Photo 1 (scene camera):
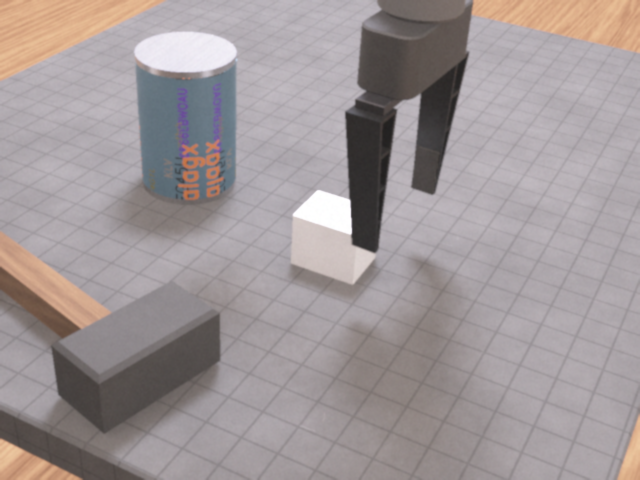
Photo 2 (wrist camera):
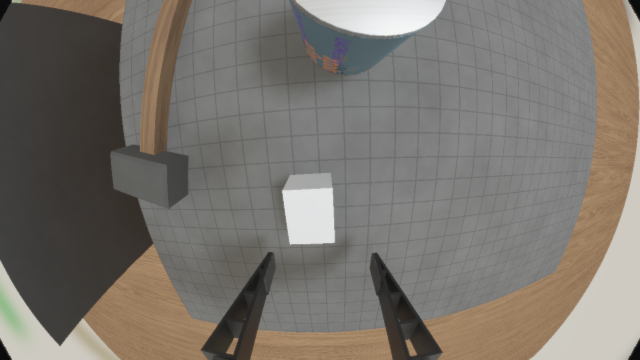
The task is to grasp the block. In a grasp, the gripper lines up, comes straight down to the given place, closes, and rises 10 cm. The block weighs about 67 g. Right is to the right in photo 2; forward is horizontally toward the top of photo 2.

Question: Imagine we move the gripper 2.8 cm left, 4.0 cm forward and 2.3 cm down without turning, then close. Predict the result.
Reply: It's held firmly, and lifts cleanly.
